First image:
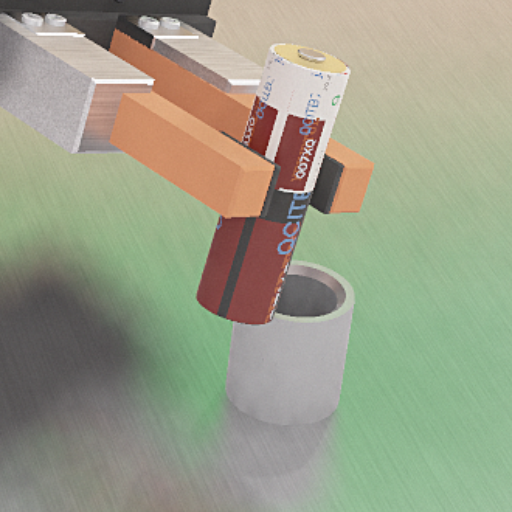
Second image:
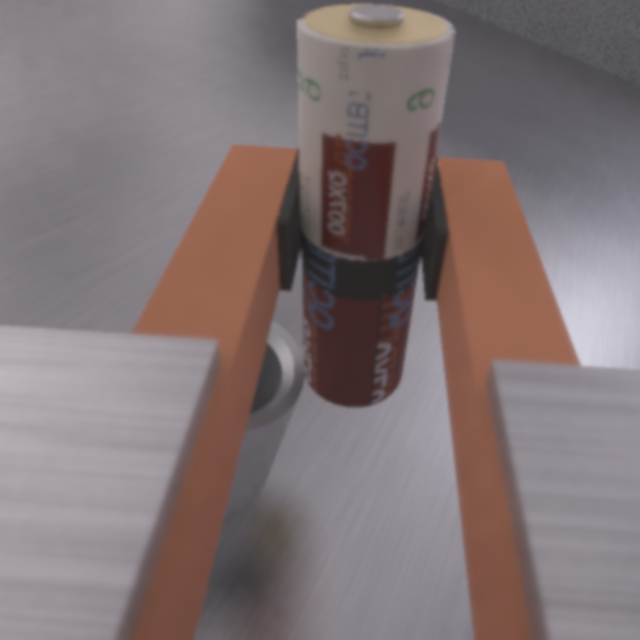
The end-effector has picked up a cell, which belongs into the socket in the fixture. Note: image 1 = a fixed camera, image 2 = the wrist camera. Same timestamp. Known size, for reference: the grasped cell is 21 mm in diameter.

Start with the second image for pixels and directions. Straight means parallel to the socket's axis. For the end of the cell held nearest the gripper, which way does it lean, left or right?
left

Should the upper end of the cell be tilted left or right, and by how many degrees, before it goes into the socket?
Right, 14 degrees

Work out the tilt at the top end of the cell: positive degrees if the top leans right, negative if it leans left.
-14°

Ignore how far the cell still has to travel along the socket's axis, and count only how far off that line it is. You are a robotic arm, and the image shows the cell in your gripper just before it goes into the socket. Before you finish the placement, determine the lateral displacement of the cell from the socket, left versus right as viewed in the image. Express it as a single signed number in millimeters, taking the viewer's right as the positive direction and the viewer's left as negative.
+24.3 mm

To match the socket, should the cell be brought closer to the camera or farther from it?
Closer

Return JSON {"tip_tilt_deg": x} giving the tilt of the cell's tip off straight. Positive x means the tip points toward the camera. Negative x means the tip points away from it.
{"tip_tilt_deg": -4}

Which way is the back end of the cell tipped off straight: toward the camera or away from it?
The back end is tipped toward the camera.

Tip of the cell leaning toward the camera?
No
